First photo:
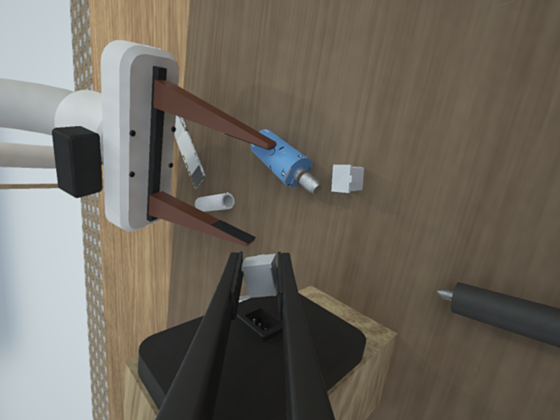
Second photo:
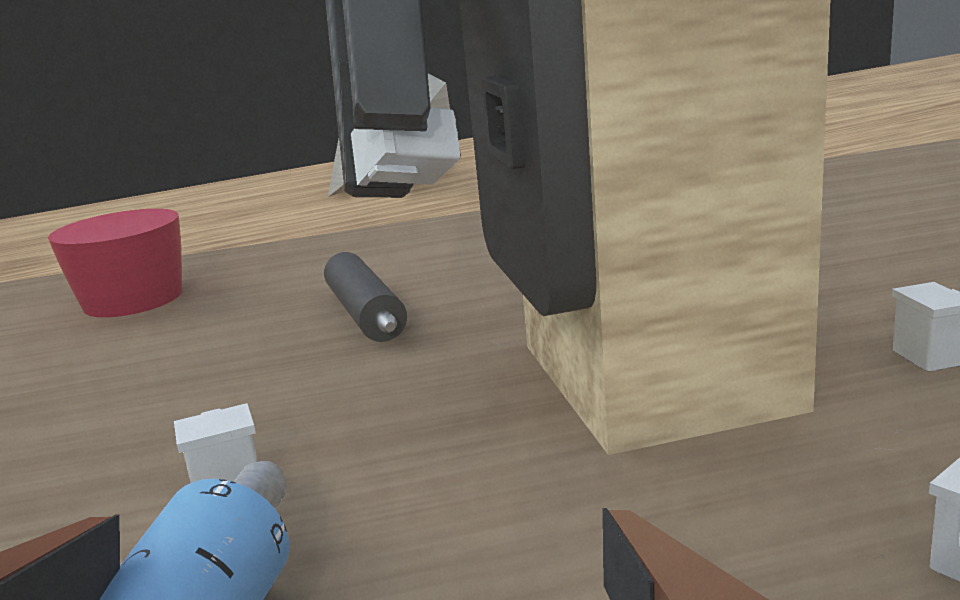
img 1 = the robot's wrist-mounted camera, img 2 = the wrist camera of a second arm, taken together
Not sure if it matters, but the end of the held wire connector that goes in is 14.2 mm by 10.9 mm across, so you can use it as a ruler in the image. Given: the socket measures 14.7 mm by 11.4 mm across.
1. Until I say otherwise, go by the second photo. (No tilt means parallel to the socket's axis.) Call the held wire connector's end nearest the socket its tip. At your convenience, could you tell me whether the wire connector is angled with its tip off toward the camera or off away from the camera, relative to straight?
Away
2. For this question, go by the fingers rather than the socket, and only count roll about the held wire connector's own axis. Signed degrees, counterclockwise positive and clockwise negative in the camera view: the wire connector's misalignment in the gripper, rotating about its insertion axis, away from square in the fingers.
-13°
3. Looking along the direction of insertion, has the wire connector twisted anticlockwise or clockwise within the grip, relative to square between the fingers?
clockwise
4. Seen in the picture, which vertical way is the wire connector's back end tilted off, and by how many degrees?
Up, 11°
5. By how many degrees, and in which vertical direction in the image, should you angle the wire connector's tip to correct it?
11° up
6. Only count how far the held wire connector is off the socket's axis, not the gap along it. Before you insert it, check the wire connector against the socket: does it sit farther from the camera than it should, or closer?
Closer
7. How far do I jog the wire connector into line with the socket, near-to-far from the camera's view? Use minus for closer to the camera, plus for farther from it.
+3 mm
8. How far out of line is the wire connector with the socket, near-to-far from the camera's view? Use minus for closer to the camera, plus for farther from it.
-3 mm
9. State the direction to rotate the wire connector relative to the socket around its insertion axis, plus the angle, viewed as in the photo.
clockwise, 33°
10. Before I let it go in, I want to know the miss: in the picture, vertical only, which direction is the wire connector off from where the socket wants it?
Down
